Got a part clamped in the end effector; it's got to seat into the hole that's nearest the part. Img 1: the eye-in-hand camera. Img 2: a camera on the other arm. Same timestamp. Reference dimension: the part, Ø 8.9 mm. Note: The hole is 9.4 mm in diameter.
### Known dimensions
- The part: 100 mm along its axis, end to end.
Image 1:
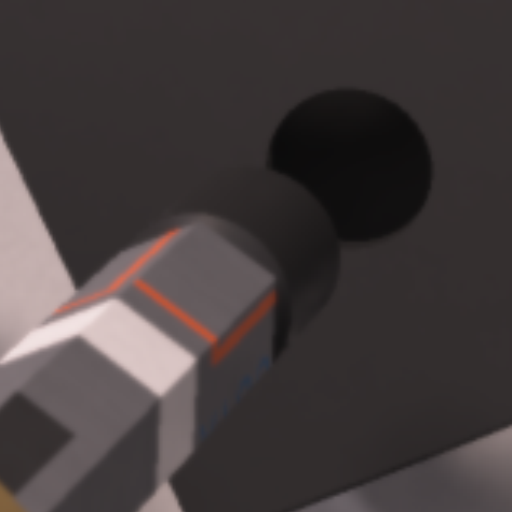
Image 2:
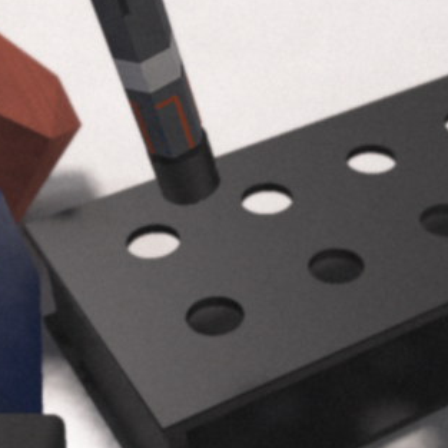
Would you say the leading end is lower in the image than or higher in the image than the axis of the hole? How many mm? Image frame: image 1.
0.5 mm higher
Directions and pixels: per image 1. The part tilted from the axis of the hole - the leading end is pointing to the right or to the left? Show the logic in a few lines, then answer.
Leading end at [260, 244]
30 mm back along its center line: [44, 458]
If it were straight, that would be at [161, 384]
The difference has a component of 118.5 px to the left
At about 23.39 px/mm, that's 118.5 / 23.39 = 5.1 mm
Its tail end leans asin(5.1 / 30) = 10° that way, so its leading end points to the right
Answer: Right
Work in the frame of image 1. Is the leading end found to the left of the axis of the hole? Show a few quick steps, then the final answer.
Leading end at [260, 244], hole at [348, 169]
Gap along the axis ≈ 24.7 mm
Pushed straight in, it lands at [320, 159]
Its miss has a component of 28.8 px to the left
Scale that way ≈ 17.64 px/mm
Offset = 28.8 / 17.64 = 1.6 mm
Answer: Yes
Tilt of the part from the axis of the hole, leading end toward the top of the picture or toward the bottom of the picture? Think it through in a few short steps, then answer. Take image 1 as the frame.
Leading end at [260, 244]
30 mm back along its center line: [44, 458]
If it were straight, that would be at [161, 384]
The difference has a component of 86.8 px toward the bottom of the picture
At about 22.79 px/mm, that's 86.8 / 22.79 = 3.8 mm
Its tail end leans asin(3.8 / 30) = 7° that way, so its leading end points toward the top of the picture
Answer: Up
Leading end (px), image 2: [192, 188]
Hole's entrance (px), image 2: [215, 315]
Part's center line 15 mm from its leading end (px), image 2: [165, 109]
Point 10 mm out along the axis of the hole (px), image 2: [210, 267]
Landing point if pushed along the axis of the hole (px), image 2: [204, 314]
